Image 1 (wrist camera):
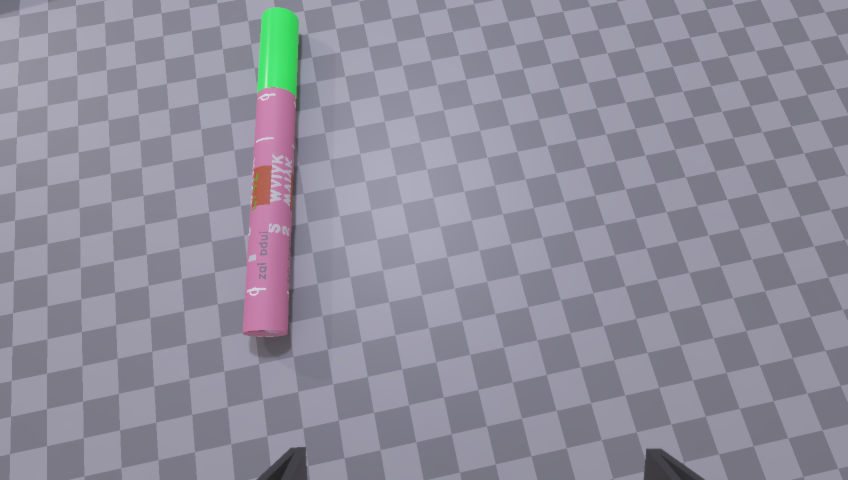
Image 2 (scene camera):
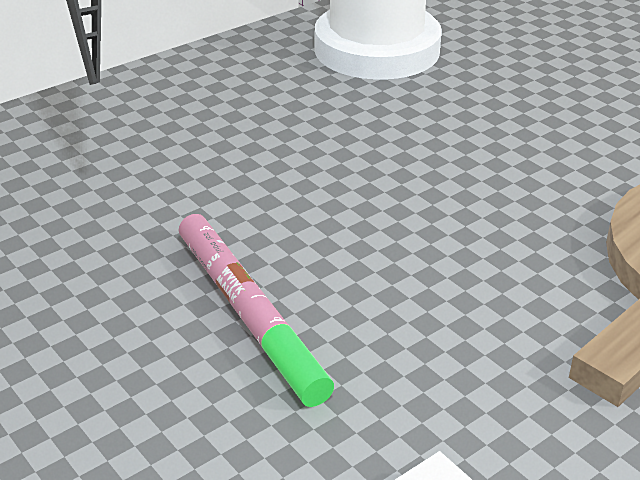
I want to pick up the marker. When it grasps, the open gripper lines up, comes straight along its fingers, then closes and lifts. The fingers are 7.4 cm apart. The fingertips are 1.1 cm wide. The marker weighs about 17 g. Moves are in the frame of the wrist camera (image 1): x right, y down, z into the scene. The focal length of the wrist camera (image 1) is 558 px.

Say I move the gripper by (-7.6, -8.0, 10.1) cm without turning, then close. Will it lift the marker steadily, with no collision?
Yes

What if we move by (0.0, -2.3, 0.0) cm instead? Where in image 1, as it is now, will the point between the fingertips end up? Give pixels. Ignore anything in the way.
(475, 367)

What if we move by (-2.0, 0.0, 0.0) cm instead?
(384, 470)

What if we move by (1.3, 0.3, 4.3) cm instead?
(507, 421)

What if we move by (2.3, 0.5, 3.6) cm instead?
(543, 434)

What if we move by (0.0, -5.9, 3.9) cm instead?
(462, 210)

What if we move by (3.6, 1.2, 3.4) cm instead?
(591, 464)
